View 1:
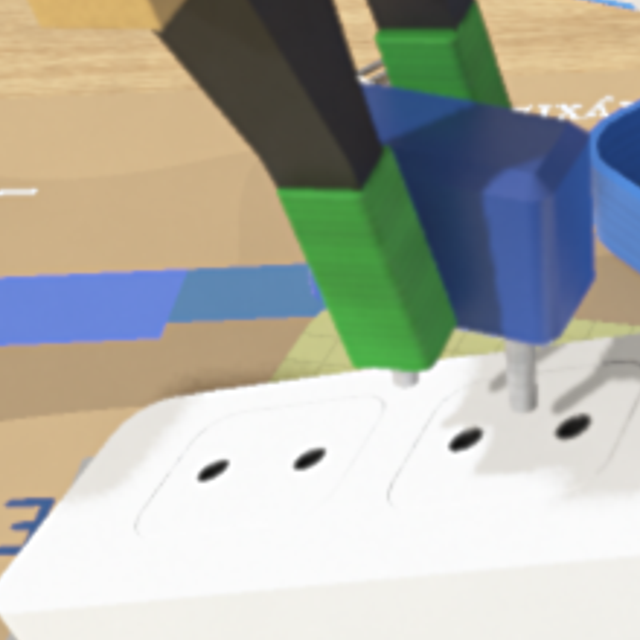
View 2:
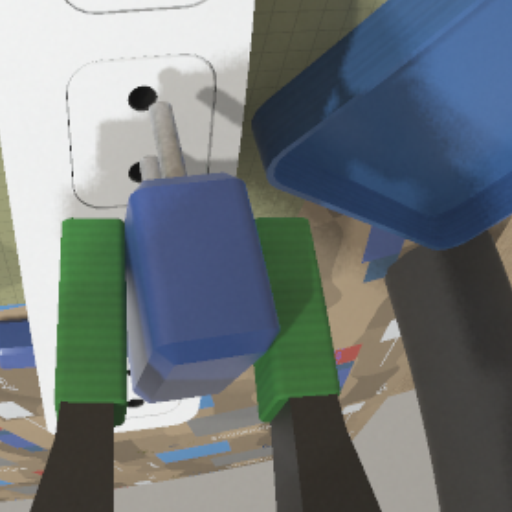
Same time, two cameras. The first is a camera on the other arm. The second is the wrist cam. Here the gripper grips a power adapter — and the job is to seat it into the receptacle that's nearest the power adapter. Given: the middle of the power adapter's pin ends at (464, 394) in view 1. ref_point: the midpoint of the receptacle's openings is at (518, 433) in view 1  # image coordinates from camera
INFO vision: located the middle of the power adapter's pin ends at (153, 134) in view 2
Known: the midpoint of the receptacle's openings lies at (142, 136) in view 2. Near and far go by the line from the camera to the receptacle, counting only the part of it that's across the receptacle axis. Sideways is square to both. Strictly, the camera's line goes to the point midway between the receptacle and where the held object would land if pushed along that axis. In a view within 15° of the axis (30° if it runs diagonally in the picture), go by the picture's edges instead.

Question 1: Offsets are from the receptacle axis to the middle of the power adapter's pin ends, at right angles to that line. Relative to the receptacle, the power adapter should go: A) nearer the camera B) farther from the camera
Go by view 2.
B
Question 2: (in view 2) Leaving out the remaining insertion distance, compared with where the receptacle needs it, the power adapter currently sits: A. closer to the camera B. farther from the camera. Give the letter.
A
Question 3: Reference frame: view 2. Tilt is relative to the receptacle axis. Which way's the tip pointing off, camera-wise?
Toward the camera.
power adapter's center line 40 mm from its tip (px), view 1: (445, 176)
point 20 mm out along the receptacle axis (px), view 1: (463, 330)
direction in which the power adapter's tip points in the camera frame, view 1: [-0.04, 0.81, 0.59]
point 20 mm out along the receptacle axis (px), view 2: (160, 198)
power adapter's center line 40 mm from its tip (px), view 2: (192, 332)
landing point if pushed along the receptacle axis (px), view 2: (146, 112)
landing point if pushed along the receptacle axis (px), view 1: (486, 433)
